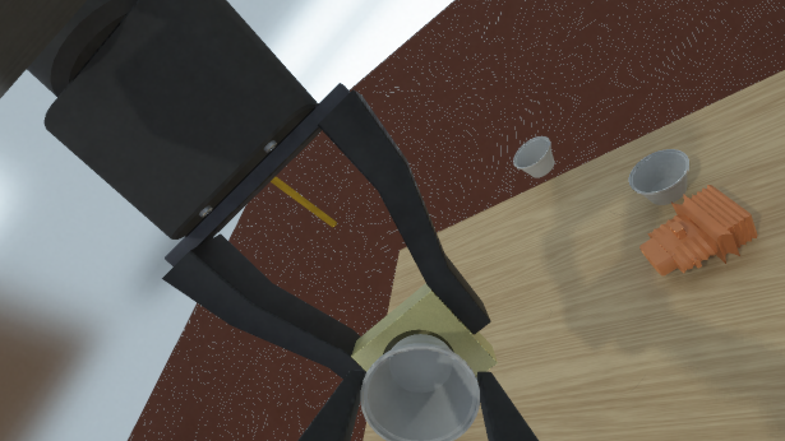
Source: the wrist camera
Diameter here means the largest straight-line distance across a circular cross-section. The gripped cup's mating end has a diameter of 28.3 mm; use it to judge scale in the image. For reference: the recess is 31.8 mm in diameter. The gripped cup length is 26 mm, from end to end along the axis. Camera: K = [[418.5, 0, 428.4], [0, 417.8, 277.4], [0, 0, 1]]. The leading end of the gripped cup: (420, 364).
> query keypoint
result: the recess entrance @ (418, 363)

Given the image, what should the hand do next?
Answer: It's lined up and straight, so guide it straight in.
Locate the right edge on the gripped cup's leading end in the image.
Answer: (454, 365)
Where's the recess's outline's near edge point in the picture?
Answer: (419, 329)
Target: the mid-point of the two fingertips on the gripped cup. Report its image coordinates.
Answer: (420, 377)
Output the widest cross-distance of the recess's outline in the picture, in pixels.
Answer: 74
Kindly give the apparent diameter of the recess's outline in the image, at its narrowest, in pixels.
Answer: 66
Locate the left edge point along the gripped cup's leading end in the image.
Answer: (387, 364)
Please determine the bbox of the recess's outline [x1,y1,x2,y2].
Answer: [381, 329, 456, 396]
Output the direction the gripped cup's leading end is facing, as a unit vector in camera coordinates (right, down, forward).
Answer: [-0.01, -0.30, 0.95]
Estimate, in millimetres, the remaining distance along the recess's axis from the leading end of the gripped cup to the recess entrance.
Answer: 1 mm
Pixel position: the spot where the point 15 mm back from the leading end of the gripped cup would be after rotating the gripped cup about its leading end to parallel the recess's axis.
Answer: (420, 383)
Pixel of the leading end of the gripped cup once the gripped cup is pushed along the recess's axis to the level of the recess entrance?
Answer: (420, 363)
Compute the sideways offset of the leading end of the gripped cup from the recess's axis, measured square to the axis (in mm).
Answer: 1
